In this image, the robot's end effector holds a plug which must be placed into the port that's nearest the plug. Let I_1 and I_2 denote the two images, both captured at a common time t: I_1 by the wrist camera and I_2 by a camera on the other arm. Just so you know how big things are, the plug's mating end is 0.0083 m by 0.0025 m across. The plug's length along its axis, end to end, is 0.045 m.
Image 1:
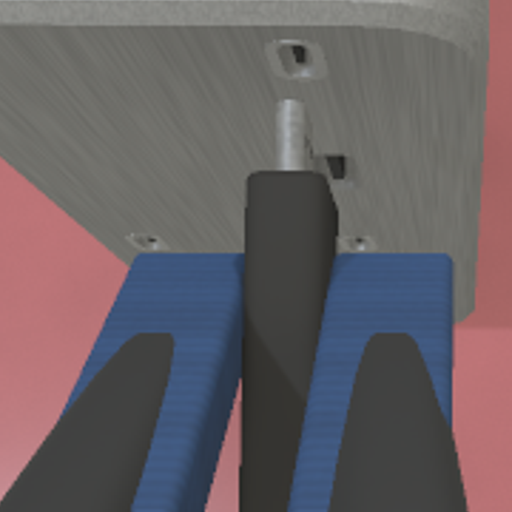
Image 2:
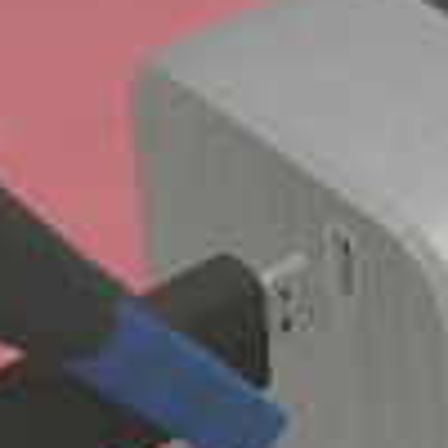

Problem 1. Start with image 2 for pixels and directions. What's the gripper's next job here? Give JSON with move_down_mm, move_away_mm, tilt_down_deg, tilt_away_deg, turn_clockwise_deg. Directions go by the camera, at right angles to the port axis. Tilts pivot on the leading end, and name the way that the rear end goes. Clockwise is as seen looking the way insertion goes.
{"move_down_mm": 0.0, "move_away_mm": -0.1, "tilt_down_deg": 0, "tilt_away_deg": 0, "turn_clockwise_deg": 0}
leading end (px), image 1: [295, 111]
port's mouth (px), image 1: [297, 60]
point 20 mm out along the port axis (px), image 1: [292, 286]
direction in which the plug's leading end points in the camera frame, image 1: [0.00, -0.99, 0.15]
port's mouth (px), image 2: [342, 267]
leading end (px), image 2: [305, 288]
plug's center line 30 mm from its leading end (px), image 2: [42, 430]
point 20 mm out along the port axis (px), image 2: [174, 357]
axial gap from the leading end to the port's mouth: 0.005 m
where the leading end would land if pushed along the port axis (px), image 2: [342, 268]
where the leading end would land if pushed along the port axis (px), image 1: [296, 61]
